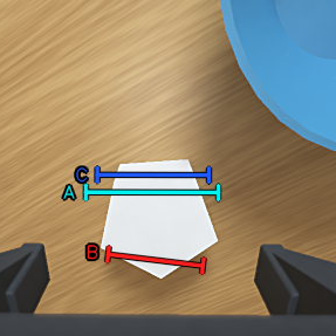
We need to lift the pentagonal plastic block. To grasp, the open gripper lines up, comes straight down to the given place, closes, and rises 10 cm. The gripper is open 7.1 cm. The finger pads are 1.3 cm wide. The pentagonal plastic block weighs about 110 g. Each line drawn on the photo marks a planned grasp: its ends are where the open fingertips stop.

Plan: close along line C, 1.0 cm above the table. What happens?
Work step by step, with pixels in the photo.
Open fingertips: [97, 174] and [208, 175]
Way in: clear.
The fingers overlap it by 2.4 cm from their tips.
Width at the pads: 5.3 cm
Once gripped, the pads press on it about 20° from head-on.
Weight: about 110 g
Center of mass: [157, 215], 2.7 cm horizontally from the middle of where it's gripped
The pads can hold that.
Answer: It's held firmly, and lifts cleanly.
